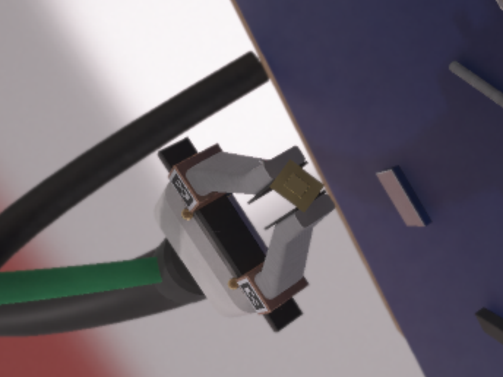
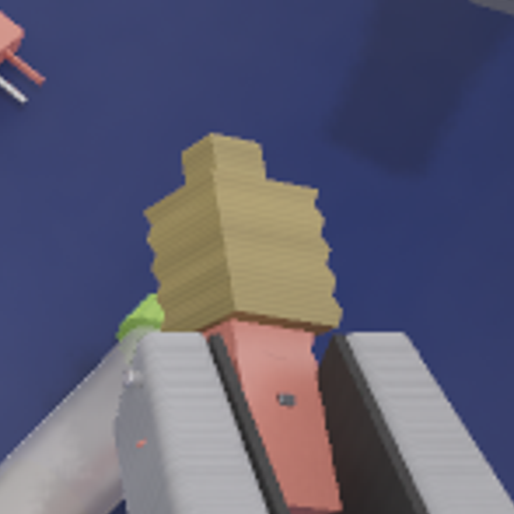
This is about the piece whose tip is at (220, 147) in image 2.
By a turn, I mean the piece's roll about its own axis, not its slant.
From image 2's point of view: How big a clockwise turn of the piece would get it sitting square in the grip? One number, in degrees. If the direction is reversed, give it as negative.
-20.9
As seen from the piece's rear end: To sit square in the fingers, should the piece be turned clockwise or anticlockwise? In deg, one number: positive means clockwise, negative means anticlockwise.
-20.9
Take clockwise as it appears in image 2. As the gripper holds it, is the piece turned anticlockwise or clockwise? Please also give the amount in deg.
20.9 degrees clockwise
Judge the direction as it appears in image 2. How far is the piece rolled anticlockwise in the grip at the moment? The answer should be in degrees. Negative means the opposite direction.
-20.9
